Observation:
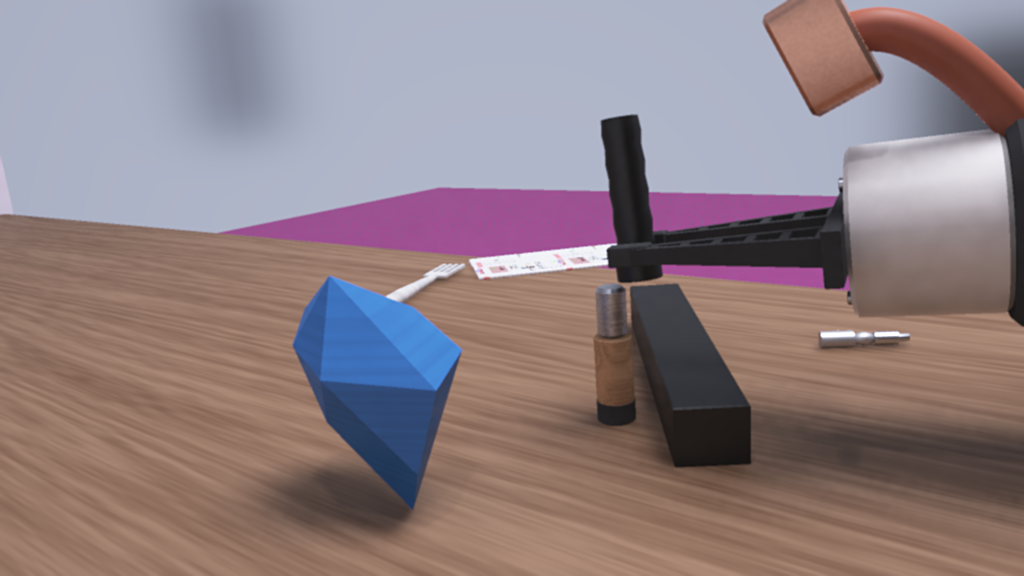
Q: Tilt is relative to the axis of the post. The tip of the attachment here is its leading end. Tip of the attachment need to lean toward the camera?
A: No

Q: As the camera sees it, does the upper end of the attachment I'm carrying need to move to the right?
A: Yes

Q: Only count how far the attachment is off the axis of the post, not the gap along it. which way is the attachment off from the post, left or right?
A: right

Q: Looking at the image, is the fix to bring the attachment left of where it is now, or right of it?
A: The fix is to bring it left.

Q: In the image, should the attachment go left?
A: Yes
